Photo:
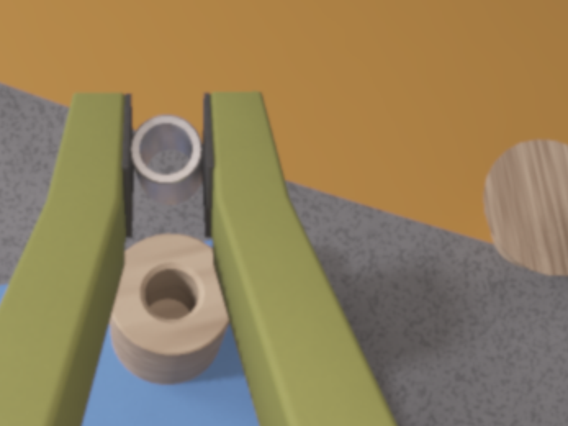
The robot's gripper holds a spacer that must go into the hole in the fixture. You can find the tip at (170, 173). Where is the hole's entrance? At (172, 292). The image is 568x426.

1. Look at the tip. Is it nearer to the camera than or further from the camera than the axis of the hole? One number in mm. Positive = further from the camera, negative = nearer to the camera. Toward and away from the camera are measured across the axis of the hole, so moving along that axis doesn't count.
+6
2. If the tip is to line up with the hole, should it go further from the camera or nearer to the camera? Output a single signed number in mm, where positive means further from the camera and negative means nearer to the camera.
-6
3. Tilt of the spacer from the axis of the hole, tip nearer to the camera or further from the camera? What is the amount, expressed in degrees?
Further, 12°
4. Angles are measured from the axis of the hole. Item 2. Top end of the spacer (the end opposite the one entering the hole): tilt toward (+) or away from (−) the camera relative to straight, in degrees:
12°
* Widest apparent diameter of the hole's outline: 55 px
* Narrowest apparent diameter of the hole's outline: 51 px
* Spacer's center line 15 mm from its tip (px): (166, 151)
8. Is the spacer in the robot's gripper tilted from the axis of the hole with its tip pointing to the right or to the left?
Right
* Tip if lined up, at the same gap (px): (183, 210)
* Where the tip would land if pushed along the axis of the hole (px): (162, 262)
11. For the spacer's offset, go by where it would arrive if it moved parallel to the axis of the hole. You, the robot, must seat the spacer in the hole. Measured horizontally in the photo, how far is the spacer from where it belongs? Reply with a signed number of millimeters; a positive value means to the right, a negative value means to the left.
-3 mm
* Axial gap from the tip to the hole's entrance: 45 mm
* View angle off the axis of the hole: 17°
